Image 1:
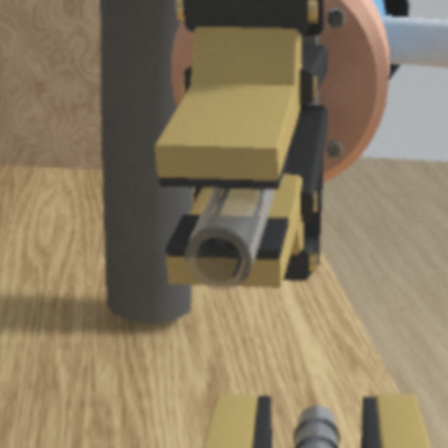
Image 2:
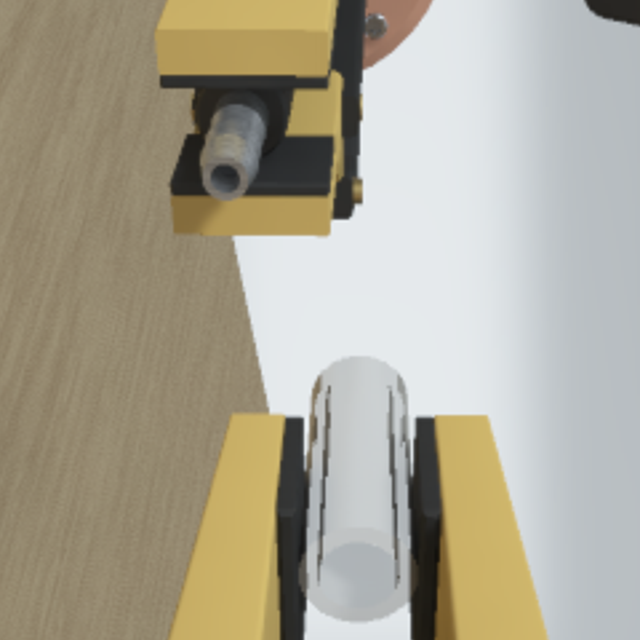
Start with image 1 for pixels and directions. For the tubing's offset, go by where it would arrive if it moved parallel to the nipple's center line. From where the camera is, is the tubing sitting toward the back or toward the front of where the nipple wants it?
front

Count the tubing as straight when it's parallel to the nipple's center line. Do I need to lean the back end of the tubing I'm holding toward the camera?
No.

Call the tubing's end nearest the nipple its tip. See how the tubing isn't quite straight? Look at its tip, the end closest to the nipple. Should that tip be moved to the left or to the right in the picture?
Right

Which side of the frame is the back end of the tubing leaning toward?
Right

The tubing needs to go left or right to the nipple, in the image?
Right

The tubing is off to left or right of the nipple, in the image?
Left

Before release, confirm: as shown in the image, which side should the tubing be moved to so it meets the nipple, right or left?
Right
